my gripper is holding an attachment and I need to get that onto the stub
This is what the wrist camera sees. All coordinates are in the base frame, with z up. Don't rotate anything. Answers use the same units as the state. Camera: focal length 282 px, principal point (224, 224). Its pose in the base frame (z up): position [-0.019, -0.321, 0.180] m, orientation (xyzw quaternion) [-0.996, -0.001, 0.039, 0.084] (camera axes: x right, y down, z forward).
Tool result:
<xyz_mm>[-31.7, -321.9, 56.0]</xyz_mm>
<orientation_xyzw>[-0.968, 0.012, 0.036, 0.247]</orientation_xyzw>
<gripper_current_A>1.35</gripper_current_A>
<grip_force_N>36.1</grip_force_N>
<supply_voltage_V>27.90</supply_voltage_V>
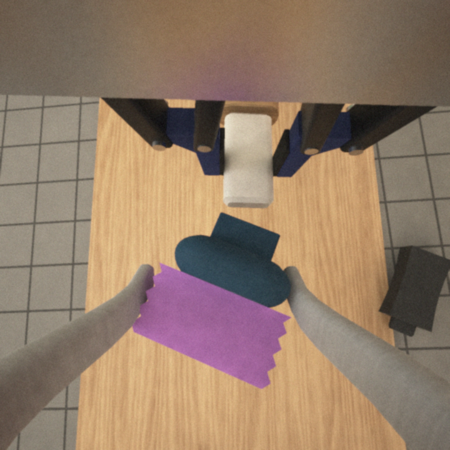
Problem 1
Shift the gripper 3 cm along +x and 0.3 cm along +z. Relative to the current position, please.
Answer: [30.0, 0.0, 3.0]
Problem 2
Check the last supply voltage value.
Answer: 27.90 V
